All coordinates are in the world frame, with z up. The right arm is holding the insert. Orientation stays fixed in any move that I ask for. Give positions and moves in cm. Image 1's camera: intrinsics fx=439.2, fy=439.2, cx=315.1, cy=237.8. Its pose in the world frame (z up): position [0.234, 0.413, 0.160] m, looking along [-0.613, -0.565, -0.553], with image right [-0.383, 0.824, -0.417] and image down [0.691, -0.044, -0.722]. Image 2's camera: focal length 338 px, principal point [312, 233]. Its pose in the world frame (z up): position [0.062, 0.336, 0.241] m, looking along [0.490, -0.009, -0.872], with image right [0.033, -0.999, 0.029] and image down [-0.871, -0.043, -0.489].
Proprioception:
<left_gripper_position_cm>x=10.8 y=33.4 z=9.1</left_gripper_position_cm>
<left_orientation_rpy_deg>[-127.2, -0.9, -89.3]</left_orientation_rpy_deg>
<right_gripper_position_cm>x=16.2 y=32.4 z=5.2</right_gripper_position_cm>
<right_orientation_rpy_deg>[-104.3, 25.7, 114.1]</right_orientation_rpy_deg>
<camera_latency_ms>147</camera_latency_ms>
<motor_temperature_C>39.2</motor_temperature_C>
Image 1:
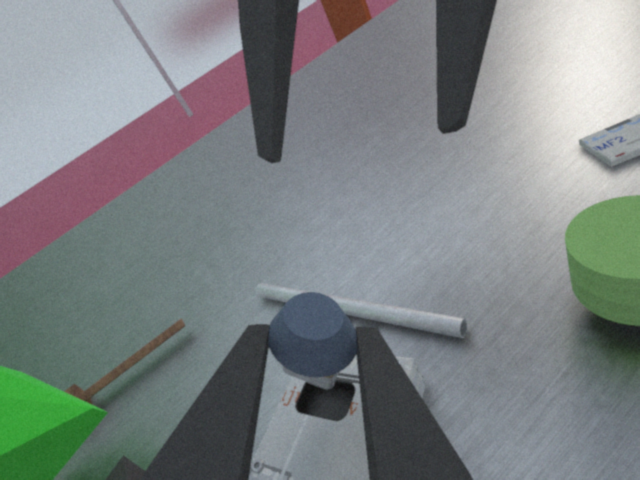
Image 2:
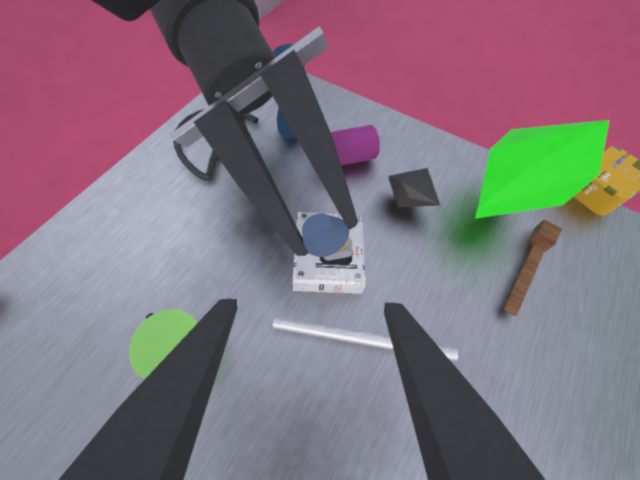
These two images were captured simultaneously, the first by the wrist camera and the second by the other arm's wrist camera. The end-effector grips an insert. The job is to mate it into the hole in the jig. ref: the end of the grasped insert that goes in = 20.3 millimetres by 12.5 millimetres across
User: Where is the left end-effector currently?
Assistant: x=10.8 y=33.4 z=9.1
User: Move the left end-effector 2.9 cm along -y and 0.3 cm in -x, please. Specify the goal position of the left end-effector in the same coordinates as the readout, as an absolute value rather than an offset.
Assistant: x=10.5 y=30.5 z=9.1
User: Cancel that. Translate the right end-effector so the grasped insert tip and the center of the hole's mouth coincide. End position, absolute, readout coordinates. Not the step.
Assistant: x=16.6 y=32.5 z=3.8
